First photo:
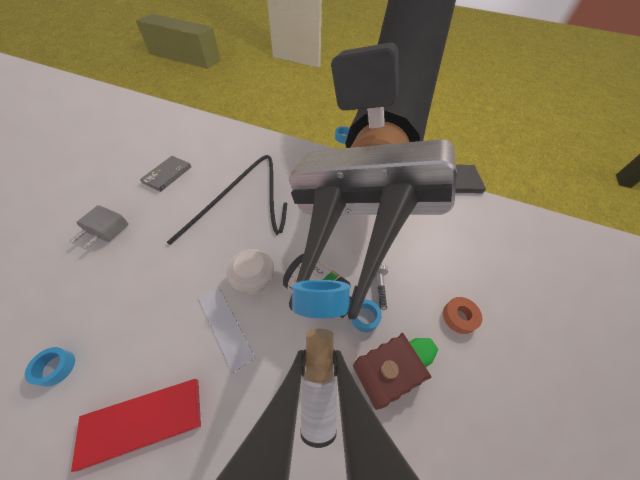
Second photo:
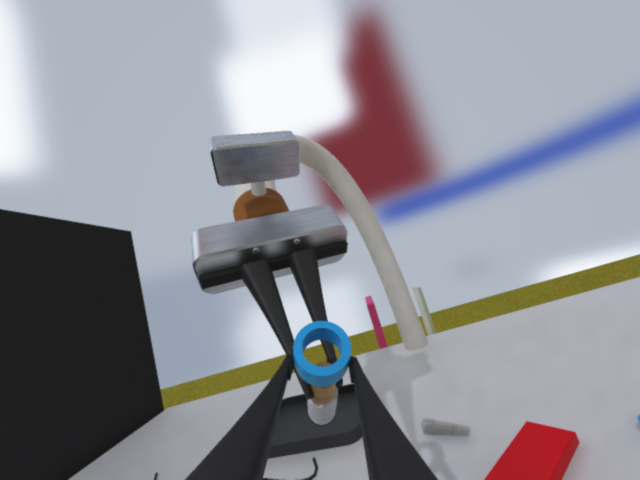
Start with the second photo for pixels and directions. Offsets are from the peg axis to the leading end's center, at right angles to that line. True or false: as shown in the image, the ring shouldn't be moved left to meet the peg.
True
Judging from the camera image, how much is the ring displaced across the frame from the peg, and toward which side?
1.6 mm toward the left
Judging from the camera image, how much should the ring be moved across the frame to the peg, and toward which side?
1.6 mm toward the right
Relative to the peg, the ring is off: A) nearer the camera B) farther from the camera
B
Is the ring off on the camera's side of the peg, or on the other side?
the other side
